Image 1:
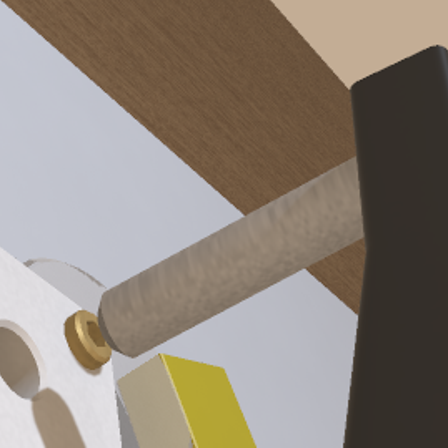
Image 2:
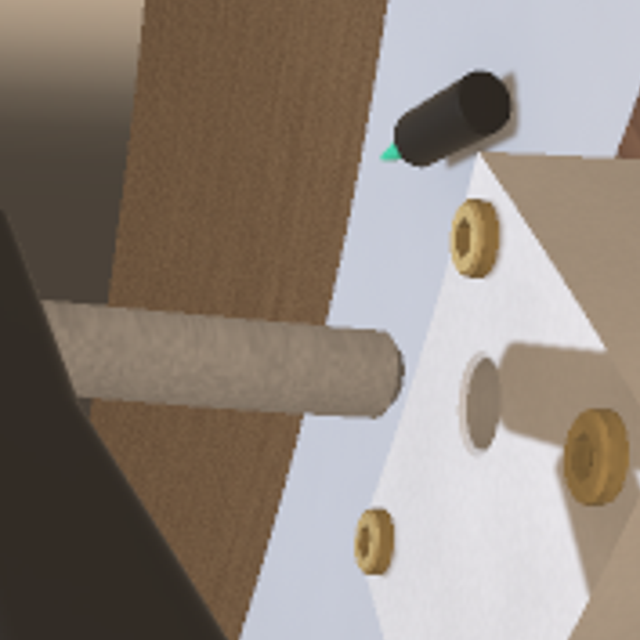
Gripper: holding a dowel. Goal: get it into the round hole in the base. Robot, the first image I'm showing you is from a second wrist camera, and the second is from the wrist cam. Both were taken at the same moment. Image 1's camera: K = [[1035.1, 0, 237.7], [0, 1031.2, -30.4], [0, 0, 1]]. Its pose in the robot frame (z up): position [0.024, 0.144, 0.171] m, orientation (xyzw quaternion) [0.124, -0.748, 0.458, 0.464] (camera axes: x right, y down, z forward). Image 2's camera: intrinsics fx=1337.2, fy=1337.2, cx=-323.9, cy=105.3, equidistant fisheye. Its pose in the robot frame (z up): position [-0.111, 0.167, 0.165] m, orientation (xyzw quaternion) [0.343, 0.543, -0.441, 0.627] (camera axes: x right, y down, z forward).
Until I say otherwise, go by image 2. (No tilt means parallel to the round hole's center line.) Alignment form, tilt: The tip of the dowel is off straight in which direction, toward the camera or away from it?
The tip is off straight by 4° away from the camera.
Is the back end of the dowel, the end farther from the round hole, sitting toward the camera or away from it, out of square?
Toward the camera
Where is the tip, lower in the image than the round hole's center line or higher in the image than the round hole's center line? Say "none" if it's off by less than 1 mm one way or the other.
Higher
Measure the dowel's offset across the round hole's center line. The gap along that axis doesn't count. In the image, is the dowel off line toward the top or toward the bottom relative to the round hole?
Toward the top
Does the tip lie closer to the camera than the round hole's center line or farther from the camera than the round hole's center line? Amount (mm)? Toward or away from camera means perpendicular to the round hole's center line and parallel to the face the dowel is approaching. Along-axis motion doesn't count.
2 mm closer
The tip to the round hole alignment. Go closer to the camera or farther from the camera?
Farther
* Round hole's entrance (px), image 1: [18, 359]
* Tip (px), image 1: [109, 329]
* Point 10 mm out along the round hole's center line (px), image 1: [95, 308]
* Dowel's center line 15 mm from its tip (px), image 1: [235, 262]
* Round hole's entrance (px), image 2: [478, 404]
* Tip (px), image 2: [392, 375]
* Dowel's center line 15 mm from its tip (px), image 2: [225, 363]
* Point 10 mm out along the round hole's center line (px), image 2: [373, 403]
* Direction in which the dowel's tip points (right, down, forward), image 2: [0.99, 0.11, -0.11]
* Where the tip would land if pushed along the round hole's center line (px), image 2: [490, 376]
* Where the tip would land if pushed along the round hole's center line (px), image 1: [39, 375]
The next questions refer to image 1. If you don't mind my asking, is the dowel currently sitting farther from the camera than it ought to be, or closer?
farther
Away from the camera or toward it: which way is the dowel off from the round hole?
away
